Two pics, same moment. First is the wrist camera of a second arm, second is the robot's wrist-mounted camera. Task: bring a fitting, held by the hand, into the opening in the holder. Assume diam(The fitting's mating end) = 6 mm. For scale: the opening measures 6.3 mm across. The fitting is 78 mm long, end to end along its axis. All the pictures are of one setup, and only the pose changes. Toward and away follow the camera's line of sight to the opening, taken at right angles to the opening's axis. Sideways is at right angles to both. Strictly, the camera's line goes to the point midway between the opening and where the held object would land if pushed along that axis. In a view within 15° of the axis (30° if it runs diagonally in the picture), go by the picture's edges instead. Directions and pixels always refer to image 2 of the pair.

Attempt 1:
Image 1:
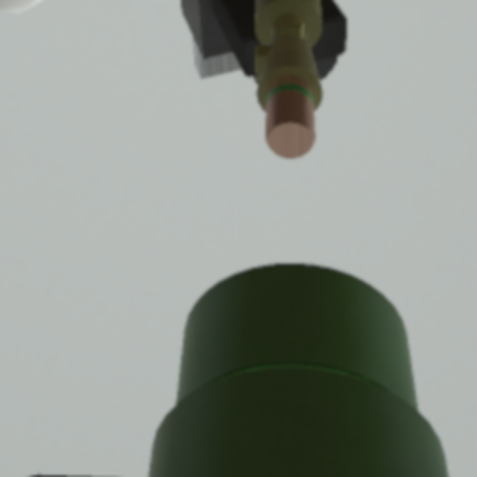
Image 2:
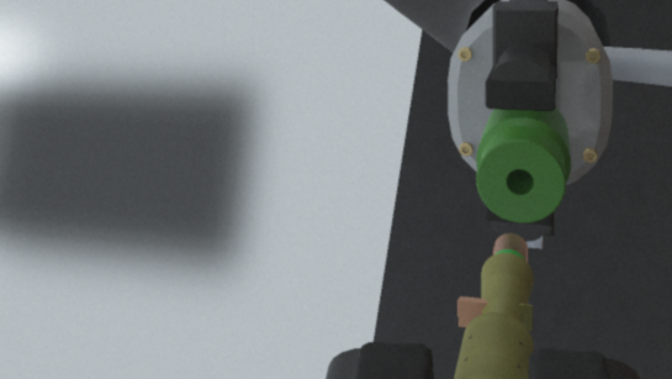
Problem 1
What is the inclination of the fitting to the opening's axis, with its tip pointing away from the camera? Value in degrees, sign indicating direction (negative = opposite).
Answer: 0

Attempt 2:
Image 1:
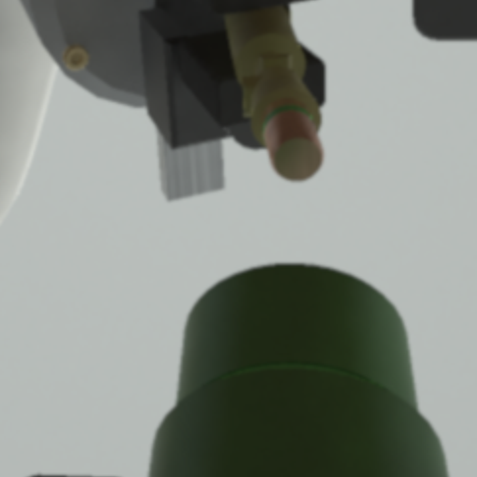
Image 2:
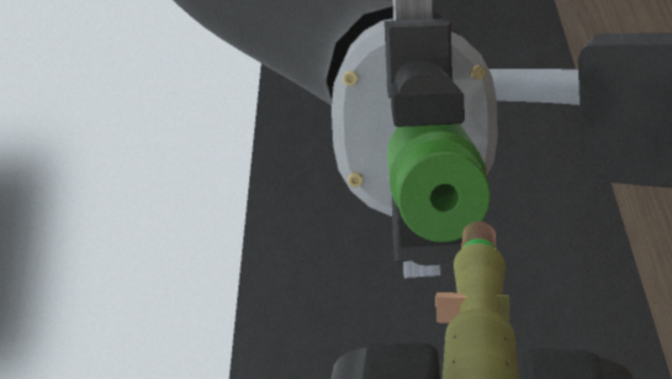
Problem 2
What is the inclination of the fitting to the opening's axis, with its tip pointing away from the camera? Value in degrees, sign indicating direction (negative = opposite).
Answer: -4
